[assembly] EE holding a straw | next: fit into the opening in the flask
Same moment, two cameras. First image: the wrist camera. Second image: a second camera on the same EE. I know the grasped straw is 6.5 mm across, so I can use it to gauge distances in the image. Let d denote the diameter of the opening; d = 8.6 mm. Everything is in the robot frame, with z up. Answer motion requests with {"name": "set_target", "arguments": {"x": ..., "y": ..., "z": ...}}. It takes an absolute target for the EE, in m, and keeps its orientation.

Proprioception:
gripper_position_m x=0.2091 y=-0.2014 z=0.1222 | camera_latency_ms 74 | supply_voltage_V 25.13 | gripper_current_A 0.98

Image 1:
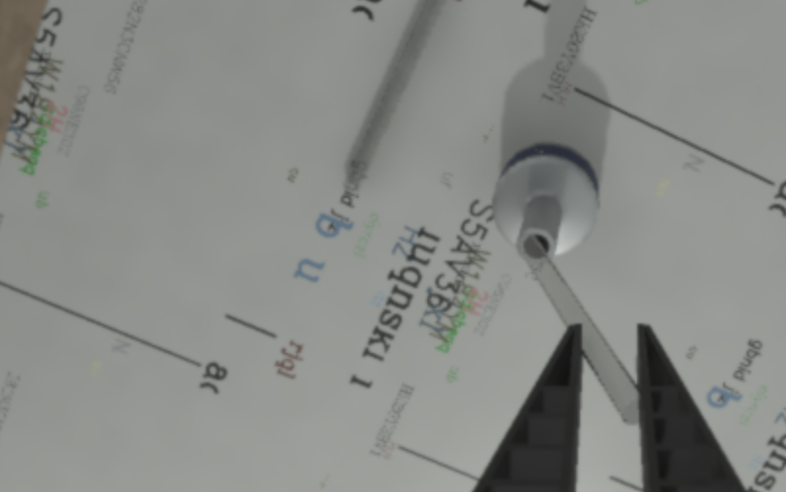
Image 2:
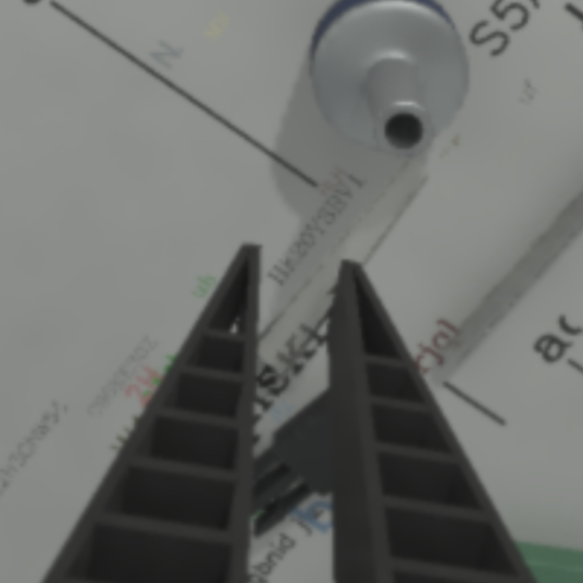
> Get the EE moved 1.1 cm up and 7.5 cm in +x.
{"name": "set_target", "arguments": {"x": 0.2841, "y": -0.2014, "z": 0.1332}}
